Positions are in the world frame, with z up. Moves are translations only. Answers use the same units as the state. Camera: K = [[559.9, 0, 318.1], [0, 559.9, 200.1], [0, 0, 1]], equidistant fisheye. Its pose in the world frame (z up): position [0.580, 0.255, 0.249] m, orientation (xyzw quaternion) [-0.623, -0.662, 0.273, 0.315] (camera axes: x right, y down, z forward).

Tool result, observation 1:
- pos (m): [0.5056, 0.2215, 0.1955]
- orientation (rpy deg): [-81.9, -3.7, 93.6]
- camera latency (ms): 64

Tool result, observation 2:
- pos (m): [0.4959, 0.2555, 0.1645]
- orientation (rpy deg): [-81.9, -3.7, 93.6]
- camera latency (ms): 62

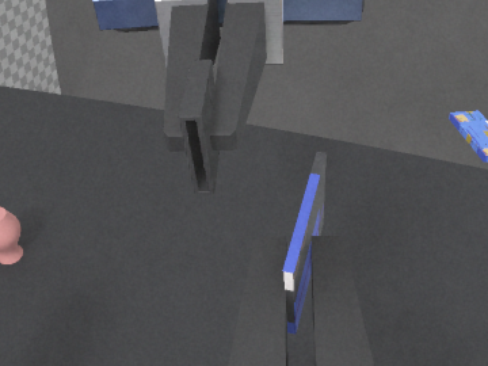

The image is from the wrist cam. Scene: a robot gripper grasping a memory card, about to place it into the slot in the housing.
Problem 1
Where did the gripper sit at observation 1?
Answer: [0.5056, 0.2215, 0.1955]
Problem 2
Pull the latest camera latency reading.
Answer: 62 ms
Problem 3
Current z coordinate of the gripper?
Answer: 0.1645 m
